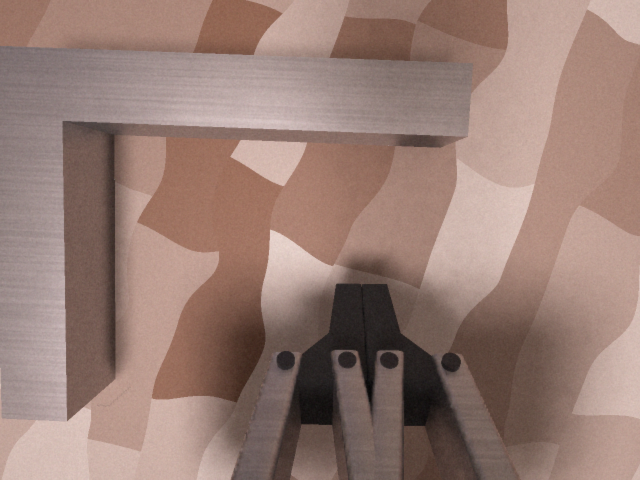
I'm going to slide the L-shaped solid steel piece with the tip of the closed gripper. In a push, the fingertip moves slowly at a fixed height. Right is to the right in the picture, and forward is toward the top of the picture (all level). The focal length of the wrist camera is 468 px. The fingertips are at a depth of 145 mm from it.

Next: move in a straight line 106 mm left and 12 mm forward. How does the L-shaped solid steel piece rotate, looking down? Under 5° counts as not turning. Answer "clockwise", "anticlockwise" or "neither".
clockwise

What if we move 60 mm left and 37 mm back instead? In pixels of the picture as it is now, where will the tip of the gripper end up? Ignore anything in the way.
(172, 423)

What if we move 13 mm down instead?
(357, 300)
